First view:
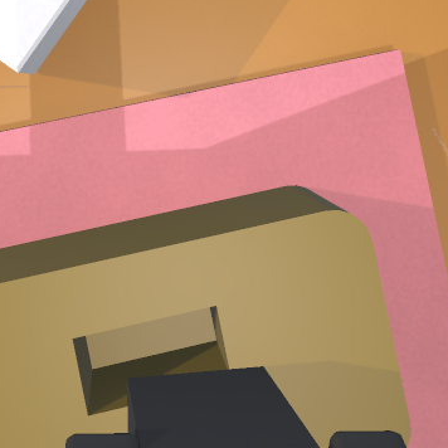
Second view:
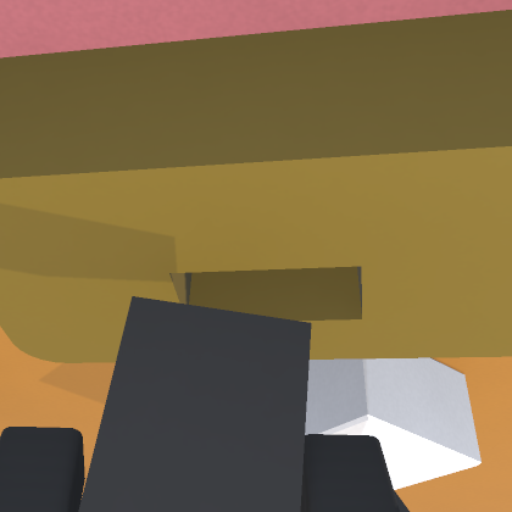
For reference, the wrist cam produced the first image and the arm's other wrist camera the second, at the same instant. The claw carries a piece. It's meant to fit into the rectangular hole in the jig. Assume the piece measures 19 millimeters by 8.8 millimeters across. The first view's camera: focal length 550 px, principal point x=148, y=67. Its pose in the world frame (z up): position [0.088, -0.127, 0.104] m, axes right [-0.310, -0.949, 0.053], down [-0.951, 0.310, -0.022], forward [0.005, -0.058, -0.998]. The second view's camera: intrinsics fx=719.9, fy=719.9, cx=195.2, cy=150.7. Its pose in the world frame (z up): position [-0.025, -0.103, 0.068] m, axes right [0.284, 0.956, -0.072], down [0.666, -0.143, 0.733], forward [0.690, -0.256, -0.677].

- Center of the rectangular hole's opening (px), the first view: x=152, y=360
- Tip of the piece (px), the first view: x=197, y=405
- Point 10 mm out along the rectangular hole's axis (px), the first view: x=157, y=399
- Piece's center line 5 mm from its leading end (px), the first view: x=205, y=427
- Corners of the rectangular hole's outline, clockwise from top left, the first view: x=72, y=338, x=216, y=305, x=231, y=381, x=87, y=416
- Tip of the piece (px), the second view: x=219, y=329
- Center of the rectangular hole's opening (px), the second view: x=268, y=296
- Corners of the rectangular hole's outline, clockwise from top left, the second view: x=169, y=273, x=361, y=266, x=362, y=319, x=187, y=323
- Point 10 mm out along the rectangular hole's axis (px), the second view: x=267, y=376
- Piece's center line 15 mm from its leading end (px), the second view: x=197, y=470
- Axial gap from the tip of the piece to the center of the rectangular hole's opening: 6.4 mm
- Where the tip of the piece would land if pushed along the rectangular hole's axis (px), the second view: x=221, y=279
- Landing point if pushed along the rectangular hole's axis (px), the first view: x=190, y=379

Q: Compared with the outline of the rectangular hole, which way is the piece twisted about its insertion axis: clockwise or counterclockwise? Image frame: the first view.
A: It's twisted clockwise.

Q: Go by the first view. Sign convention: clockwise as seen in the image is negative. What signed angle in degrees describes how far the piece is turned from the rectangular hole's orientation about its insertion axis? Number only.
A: -10.9

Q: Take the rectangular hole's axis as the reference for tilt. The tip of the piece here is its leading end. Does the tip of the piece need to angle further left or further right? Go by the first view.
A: Further right

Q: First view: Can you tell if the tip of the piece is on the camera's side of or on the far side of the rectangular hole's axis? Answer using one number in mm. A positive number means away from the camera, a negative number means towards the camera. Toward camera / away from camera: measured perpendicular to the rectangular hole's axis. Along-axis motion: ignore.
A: 3.9

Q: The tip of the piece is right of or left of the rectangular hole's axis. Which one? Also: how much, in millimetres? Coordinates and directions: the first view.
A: Right, 5.0 mm

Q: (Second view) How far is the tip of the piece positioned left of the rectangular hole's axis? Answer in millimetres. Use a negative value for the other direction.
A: 5.5

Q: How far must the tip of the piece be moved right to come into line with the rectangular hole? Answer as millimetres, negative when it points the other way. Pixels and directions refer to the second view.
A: 5.5
